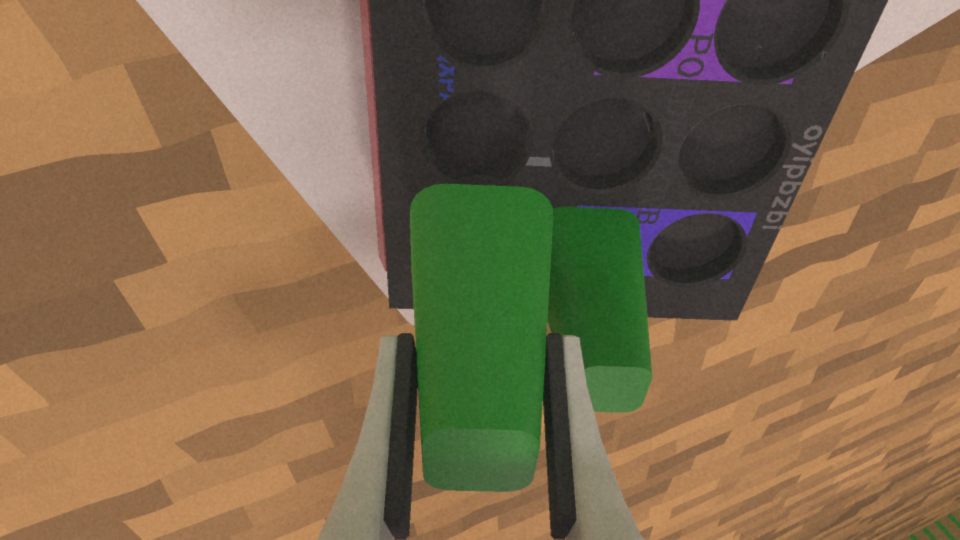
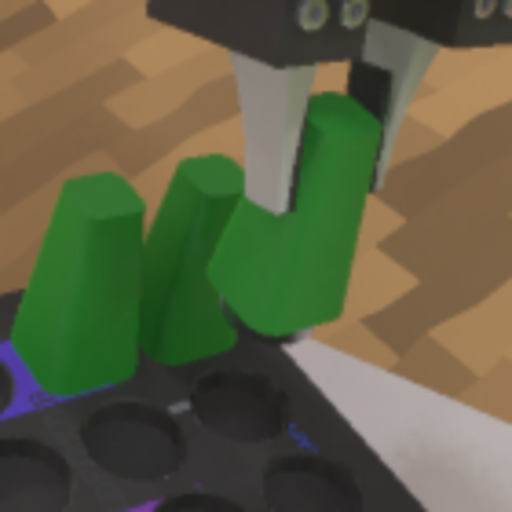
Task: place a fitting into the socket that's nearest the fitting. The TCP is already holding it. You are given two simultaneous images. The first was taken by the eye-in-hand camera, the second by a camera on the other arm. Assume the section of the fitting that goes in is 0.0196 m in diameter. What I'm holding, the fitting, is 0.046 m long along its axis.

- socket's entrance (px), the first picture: [476, 142]
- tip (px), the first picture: [479, 220]
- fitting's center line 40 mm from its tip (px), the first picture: [479, 420]
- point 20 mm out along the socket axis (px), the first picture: [476, 202]
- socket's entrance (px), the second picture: [240, 403]
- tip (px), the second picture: [267, 313]
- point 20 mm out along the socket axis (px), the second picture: [264, 331]
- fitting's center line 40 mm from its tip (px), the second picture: [327, 141]
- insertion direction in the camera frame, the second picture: [-0.35, 0.66, 0.67]
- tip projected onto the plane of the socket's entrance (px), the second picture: [237, 403]
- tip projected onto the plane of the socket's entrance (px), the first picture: [479, 143]
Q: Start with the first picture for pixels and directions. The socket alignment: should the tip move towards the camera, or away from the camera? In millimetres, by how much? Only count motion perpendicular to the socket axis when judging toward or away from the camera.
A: towards, 0.3 mm
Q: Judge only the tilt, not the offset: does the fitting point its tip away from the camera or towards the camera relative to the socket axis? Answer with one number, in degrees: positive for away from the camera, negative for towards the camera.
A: 0
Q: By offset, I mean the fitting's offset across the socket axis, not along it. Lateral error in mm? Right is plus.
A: 0.7 mm
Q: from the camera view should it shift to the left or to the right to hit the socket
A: to the left
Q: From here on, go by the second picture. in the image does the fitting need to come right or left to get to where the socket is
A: right
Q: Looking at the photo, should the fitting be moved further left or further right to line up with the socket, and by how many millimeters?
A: Further right, 0.6 mm
